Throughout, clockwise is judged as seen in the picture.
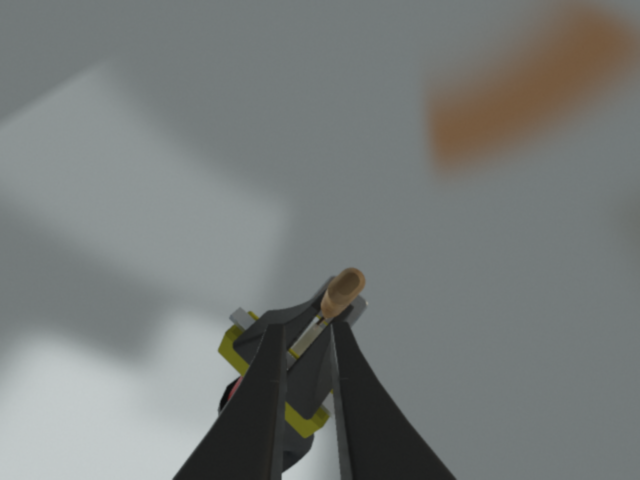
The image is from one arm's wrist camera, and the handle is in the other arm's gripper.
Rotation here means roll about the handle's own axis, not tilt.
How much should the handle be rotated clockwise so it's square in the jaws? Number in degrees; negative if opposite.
-5
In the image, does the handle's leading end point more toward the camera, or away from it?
toward
